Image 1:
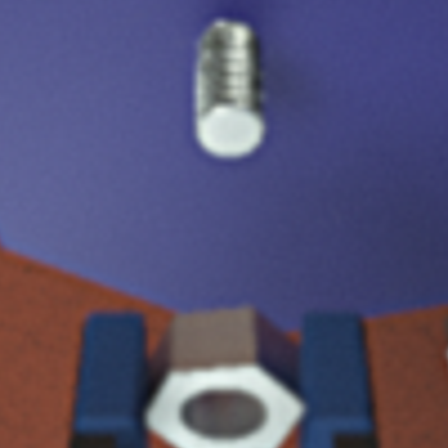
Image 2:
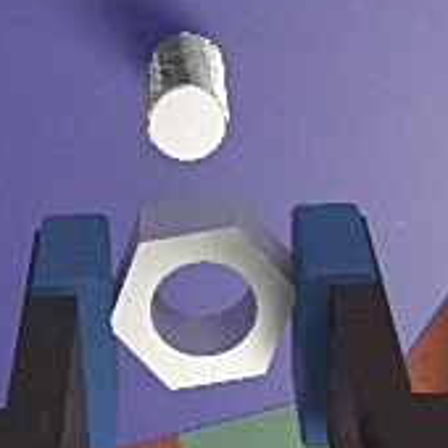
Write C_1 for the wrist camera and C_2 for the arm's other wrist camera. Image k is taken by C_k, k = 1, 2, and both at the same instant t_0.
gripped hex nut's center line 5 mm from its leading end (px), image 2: x=202, y=293
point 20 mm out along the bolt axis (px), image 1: x=230, y=235
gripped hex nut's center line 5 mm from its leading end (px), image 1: x=223, y=388
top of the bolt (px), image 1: x=230, y=132
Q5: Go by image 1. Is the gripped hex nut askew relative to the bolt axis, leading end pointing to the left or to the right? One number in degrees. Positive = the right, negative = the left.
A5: 0
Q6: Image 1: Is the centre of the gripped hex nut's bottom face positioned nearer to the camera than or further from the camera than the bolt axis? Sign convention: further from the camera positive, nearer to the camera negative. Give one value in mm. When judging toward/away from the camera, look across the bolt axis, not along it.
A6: -0.5
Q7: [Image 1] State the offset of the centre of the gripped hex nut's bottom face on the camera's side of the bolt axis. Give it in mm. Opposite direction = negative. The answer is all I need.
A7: +0.5
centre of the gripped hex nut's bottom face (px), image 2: x=201, y=270
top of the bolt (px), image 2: x=187, y=124
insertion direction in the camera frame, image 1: [0.00, -0.59, 0.81]
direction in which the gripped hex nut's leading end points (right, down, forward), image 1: [0.00, -0.59, 0.81]
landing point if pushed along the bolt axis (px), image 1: x=223, y=130
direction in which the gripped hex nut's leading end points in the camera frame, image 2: [0.00, -0.53, 0.85]
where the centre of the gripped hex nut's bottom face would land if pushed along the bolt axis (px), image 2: x=195, y=128
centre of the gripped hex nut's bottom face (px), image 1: x=223, y=352
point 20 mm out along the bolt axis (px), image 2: x=189, y=190
